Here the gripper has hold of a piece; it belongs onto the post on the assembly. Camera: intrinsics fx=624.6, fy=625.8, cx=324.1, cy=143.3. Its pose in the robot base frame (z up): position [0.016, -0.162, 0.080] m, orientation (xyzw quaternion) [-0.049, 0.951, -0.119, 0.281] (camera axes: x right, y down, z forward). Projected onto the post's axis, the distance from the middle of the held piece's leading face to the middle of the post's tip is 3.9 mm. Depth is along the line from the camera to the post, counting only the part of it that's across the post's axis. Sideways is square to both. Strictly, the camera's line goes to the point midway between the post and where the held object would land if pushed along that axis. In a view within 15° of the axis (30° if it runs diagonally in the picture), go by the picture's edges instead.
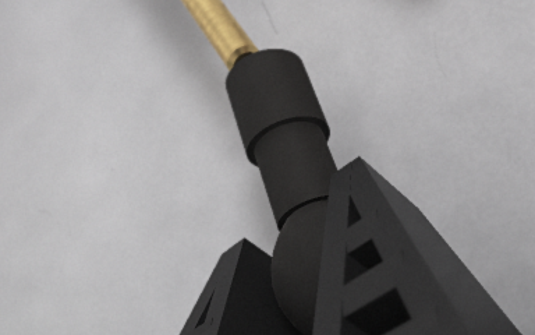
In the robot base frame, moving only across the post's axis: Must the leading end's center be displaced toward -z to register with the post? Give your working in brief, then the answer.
Move to the right ≈ -1.1 mm, along [-0.65, -0.70, -0.29]
Move further from the camera ≈ -0.4 mm, along [0.20, 0.21, -0.96]
z: -1.1 × -0.29 + -0.4 × -0.96 = 0.7 mm
Answer: No

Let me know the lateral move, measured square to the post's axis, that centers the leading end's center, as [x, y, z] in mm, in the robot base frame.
[0.7, 0.7, 0.8]

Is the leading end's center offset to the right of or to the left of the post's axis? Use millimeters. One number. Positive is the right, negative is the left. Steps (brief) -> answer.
Leading end at [264, 76], post at [245, 62]
Gap along the axis ≈ 3.9 mm
Pushed straight on, it lands at [253, 59]
Its miss has a component of 7.6 px to the right
Scale that way ≈ 6.62 px/mm
Offset = 7.6 / 6.62 = 1.1 mm
Answer: 1.1

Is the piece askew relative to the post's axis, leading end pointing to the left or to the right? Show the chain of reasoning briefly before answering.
Leading end at [264, 76]
20 mm back along its center line: [304, 188]
If it were straight, that would be at [334, 170]
The difference has a component of 34.3 px to the left
At about 7.63 px/mm, that's 34.3 / 7.63 = 4.5 mm
Its back end leans asin(4.5 / 20) = 13° that way, so its leading end points to the right
Answer: Right

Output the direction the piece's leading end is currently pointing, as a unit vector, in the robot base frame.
[0.57, -0.82, -0.06]
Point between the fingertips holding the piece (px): [317, 231]
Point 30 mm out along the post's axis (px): [350, 208]
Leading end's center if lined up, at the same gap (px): [257, 79]
